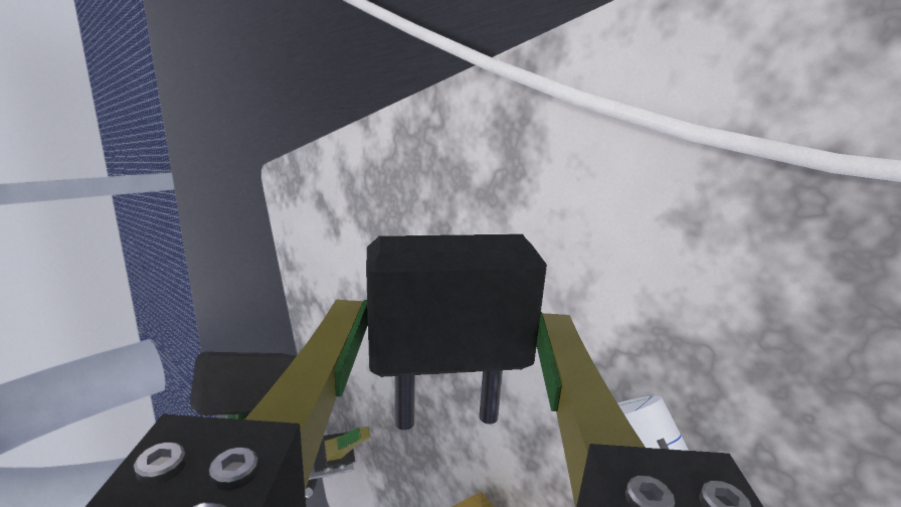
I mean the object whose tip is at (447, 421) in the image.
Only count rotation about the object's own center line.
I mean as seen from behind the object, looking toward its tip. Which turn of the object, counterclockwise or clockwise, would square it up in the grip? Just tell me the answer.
clockwise
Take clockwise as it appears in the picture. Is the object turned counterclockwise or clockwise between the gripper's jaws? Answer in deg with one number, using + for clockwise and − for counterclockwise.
-10
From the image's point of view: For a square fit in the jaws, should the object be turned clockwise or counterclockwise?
clockwise
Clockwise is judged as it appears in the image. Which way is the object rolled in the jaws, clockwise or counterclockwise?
counterclockwise
